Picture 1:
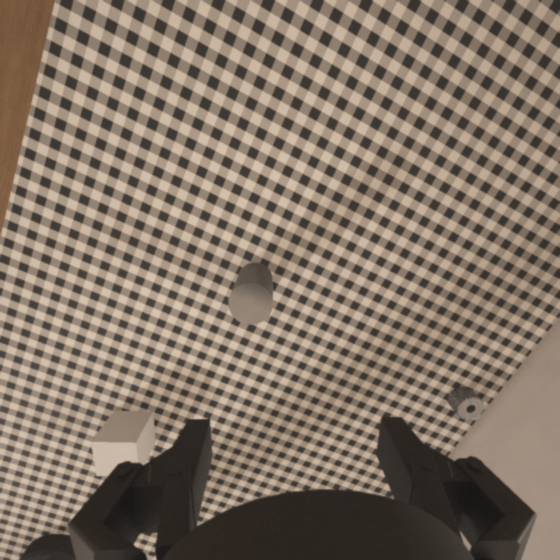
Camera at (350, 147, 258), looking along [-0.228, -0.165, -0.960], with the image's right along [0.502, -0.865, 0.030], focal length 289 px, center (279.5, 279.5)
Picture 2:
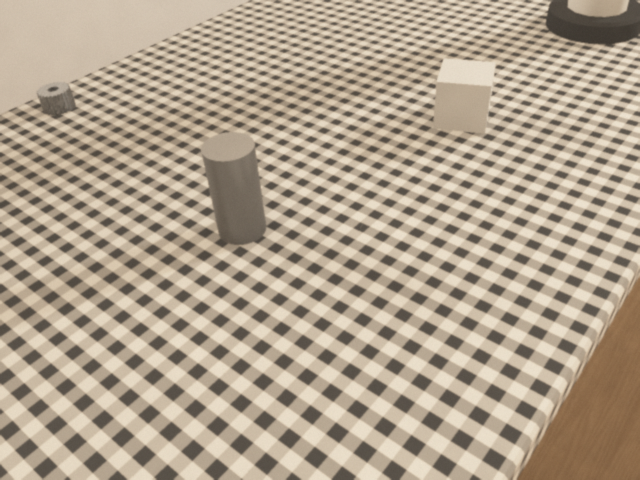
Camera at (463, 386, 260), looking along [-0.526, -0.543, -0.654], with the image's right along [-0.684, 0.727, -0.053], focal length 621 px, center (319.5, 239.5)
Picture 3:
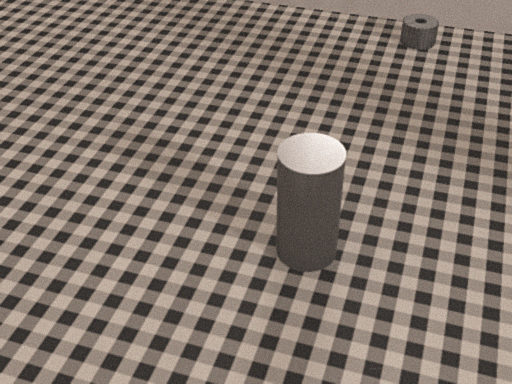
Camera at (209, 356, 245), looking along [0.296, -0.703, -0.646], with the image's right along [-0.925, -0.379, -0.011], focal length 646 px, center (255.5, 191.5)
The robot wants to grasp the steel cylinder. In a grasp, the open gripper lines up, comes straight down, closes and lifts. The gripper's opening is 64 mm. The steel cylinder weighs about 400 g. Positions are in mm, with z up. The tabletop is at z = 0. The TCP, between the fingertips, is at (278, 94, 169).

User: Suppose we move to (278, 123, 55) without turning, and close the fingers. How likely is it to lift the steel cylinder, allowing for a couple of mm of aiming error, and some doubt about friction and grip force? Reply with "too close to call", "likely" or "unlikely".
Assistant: likely

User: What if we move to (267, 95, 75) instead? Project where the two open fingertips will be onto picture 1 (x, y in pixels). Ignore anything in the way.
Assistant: (230, 341) and (321, 341)

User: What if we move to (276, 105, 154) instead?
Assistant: (193, 402) and (343, 401)

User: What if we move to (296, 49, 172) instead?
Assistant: (338, 458) and (502, 456)

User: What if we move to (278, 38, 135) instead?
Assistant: (321, 428) and (441, 426)

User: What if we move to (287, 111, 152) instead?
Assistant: (193, 376) and (345, 375)

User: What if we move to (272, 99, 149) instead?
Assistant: (204, 407) and (345, 406)

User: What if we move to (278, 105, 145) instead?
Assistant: (201, 387) and (341, 386)

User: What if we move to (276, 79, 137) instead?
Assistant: (251, 401) and (379, 400)
